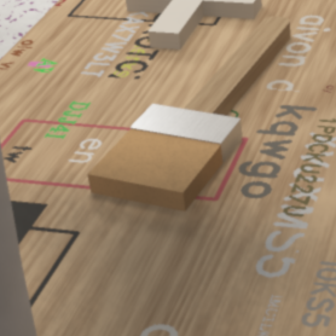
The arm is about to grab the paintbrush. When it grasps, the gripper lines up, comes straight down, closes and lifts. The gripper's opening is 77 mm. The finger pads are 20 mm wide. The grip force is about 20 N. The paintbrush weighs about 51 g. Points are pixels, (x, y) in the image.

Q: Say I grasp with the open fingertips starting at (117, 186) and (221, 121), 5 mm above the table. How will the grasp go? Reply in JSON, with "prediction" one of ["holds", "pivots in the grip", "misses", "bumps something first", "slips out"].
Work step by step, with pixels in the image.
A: Way in: a finger hits the paintbrush at (215, 100).
Answer: {"prediction": "bumps something first"}
